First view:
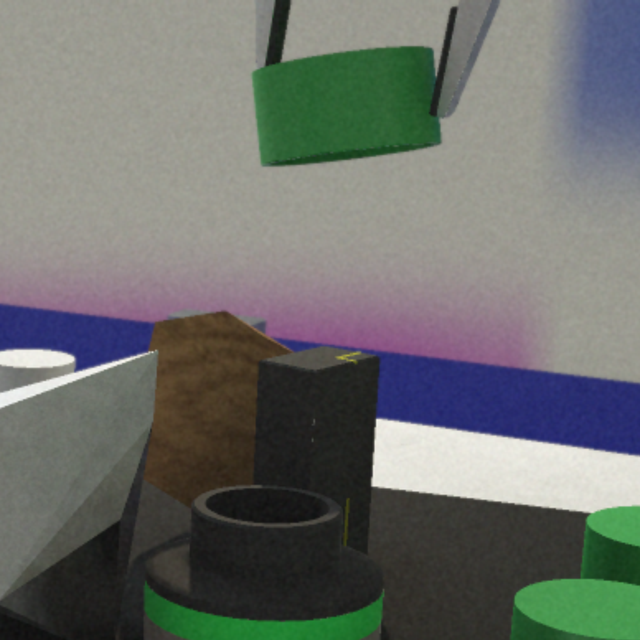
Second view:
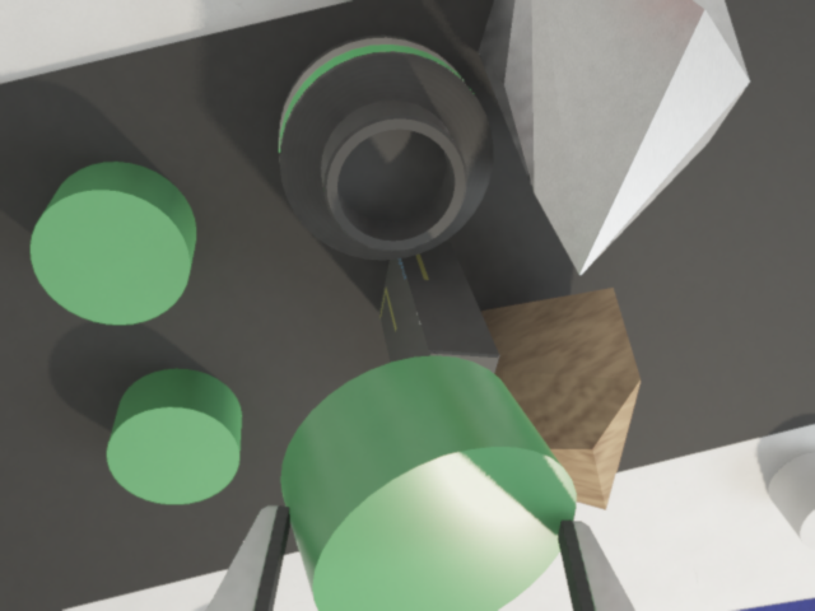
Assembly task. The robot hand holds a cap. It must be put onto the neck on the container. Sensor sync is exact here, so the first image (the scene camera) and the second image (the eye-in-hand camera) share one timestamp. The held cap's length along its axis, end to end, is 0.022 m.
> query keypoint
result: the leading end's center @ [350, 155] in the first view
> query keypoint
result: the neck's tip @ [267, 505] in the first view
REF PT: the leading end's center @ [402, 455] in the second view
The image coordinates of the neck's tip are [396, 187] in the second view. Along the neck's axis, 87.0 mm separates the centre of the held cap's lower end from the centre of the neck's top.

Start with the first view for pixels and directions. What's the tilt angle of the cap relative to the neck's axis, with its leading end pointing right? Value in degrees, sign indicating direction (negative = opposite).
9

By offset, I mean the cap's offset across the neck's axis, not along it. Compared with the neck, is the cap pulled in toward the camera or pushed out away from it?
Pushed out

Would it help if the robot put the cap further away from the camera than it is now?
No

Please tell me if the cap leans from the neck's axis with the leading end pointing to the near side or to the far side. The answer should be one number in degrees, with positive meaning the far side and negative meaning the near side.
-8

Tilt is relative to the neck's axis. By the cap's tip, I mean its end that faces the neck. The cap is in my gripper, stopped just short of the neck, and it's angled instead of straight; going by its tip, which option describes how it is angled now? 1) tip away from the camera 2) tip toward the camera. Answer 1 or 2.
2

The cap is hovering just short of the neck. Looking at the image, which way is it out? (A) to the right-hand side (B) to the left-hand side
A

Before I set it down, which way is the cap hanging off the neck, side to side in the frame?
Right
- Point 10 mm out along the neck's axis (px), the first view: [269, 467]
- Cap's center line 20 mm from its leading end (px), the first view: [342, 71]
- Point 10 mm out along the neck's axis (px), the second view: [402, 202]
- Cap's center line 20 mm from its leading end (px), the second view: [445, 542]
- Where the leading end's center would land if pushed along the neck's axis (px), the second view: [357, 239]
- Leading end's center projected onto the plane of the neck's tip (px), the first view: [330, 499]

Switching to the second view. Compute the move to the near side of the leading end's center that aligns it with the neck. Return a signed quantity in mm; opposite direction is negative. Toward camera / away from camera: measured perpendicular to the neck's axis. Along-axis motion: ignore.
12

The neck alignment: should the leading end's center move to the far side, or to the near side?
Near side

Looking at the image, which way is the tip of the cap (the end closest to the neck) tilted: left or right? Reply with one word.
left

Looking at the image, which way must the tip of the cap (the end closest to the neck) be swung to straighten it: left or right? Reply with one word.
right
